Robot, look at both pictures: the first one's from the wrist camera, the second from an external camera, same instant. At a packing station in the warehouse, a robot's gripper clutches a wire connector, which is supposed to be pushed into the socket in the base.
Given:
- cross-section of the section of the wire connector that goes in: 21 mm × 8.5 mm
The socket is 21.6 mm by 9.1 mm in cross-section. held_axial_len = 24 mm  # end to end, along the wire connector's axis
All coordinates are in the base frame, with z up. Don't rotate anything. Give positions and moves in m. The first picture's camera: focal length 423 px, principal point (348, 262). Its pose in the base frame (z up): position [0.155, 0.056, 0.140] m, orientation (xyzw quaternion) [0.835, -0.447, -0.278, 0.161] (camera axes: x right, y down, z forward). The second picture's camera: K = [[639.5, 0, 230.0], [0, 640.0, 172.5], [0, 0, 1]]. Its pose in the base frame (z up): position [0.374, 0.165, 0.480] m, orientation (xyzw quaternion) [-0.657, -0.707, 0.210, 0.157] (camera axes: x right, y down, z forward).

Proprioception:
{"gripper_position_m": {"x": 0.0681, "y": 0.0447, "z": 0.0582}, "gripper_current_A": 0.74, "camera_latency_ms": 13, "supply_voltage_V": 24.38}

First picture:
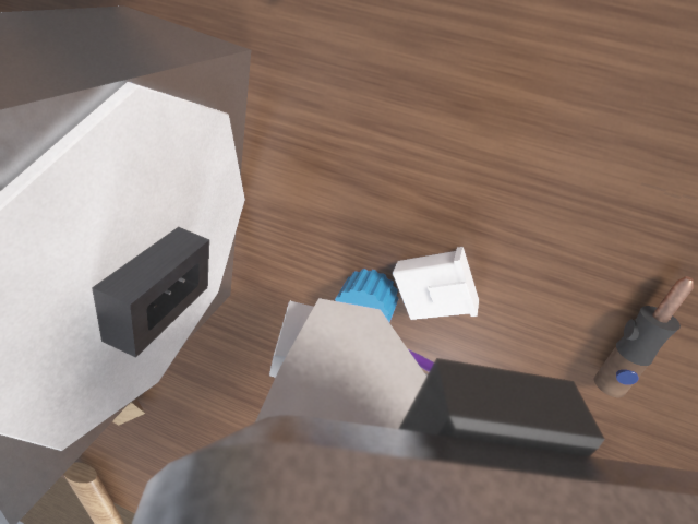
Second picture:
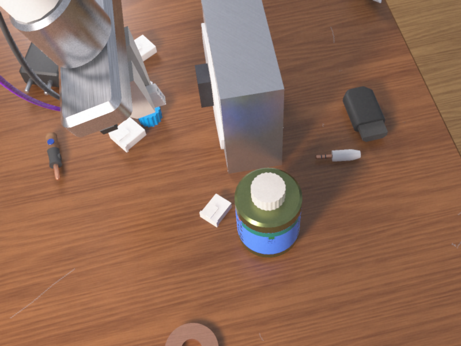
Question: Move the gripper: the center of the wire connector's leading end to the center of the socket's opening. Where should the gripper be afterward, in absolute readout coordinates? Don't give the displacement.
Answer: {"x": 0.0610, "y": 0.0748, "z": 0.0601}
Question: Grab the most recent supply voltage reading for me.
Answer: 24.38 V
